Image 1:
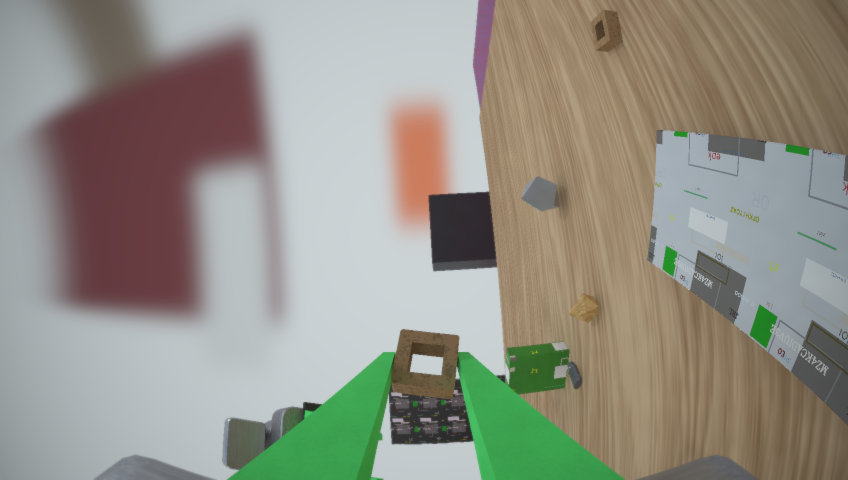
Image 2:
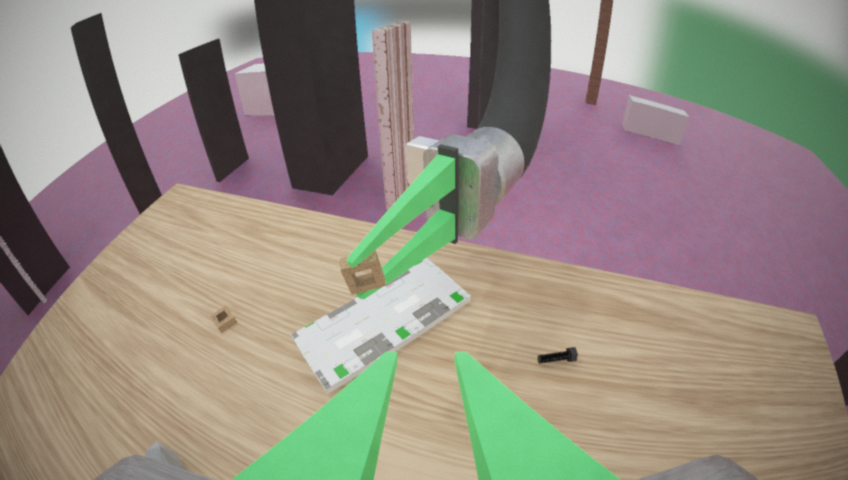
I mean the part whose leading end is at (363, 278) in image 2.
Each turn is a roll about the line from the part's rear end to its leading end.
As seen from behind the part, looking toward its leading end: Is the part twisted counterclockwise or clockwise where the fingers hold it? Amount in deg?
Clockwise, 7°

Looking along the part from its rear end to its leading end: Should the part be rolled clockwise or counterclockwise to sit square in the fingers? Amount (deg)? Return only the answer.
Counterclockwise, 7°

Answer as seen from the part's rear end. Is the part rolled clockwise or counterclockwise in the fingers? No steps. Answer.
Clockwise

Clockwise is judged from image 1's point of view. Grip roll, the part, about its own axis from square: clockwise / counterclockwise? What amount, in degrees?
Clockwise, 7°
